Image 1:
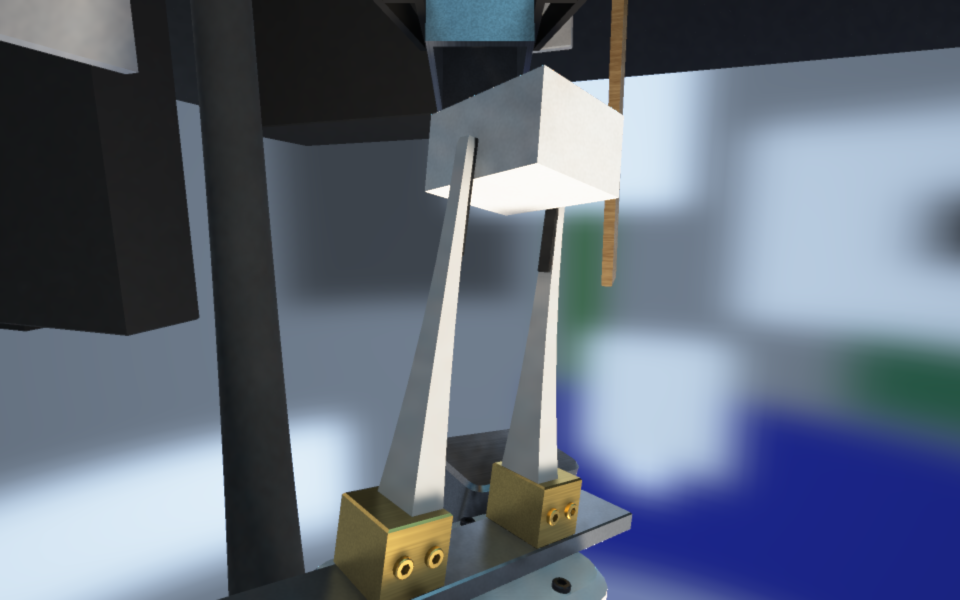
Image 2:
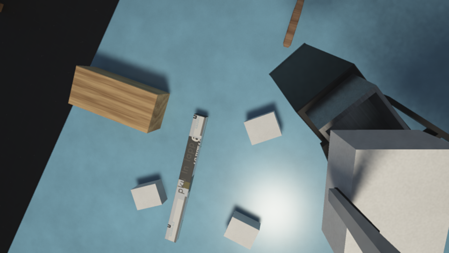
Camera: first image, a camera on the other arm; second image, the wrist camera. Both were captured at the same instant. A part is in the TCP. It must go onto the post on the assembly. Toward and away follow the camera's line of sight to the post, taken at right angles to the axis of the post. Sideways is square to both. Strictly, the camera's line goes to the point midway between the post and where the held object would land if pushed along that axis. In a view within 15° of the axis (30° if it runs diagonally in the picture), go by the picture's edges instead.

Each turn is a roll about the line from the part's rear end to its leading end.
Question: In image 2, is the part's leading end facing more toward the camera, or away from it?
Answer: Away
